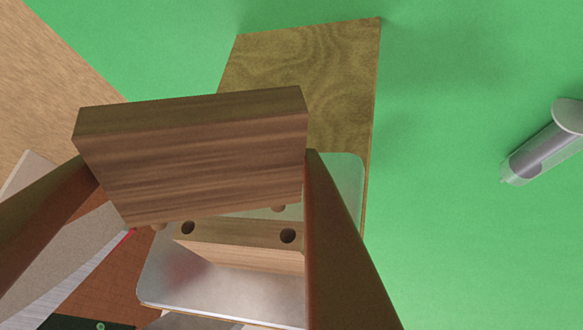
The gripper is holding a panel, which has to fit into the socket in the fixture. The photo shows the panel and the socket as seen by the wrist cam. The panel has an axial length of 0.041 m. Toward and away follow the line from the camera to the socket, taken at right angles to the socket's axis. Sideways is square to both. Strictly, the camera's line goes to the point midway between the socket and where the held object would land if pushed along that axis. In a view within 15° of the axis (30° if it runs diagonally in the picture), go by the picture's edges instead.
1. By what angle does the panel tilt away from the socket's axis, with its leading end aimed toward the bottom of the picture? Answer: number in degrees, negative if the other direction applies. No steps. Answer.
18.0

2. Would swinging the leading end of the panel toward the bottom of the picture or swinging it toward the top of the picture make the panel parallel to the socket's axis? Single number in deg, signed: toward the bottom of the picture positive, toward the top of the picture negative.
-18.0

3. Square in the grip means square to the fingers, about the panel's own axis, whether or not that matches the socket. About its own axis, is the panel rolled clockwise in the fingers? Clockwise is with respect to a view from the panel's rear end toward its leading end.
no

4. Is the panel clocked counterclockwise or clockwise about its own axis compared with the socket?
counterclockwise

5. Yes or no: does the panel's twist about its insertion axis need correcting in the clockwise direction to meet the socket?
Yes

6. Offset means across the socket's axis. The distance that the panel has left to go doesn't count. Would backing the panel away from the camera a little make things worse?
Yes

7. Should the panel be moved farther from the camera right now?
No

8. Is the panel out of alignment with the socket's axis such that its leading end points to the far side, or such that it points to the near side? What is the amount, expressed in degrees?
8.7 degrees to the far side

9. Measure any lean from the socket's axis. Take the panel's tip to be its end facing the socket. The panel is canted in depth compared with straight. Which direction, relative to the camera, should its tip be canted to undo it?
Toward the camera

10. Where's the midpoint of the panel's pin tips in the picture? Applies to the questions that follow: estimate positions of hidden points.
x=220, y=216

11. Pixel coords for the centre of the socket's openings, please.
x=235, y=231

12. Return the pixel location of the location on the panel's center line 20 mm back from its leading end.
x=210, y=173

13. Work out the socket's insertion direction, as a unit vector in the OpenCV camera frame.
[0.29, 0.50, 0.82]

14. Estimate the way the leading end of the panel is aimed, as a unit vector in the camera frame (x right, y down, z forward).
[-0.03, 0.64, 0.77]

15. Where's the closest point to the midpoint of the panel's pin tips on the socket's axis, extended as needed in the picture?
x=224, y=222
